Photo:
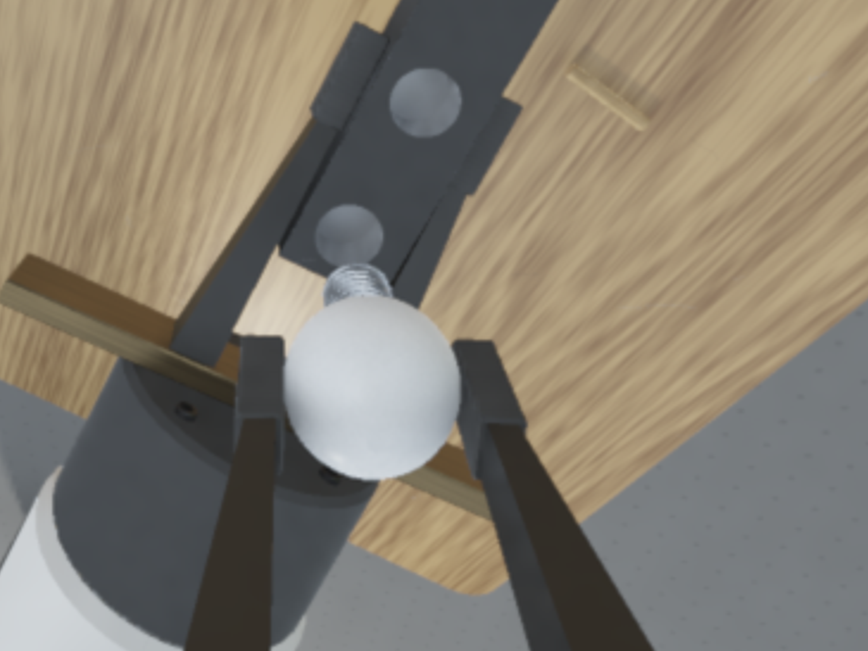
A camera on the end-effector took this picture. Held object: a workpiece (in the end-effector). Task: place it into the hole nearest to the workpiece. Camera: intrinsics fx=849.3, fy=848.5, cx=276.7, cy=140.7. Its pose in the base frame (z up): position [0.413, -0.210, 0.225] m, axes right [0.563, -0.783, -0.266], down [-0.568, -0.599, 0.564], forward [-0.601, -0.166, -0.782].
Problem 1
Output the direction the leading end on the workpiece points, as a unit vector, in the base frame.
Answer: [-0.38, 0.03, -0.93]

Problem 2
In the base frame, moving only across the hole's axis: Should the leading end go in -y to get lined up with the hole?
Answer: No

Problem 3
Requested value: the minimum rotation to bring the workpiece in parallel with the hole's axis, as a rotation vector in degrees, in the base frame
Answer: [-1, 2, 1]

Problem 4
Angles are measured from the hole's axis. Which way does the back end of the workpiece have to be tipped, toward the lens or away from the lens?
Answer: Toward the lens

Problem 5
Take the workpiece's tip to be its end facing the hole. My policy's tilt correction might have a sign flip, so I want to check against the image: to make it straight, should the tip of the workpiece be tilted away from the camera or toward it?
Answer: The tip should be tilted away from the camera.

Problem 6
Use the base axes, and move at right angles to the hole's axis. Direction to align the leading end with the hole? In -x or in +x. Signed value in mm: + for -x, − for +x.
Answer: -4

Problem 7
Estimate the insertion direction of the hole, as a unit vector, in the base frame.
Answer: [-0.41, 0.00, -0.91]

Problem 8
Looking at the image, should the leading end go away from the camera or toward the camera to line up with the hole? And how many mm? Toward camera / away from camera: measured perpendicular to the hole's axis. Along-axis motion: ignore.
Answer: Toward, 6 mm

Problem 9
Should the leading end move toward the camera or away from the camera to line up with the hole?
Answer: Toward
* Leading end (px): (356,292)
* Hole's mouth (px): (348,237)
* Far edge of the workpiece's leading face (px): (361,320)
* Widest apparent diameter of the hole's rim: 68 px
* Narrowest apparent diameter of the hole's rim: 62 px
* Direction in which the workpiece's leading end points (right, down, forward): [0.01, -0.32, 0.95]
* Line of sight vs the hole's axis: 23°
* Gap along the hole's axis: 15 mm
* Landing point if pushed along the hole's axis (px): (351,260)
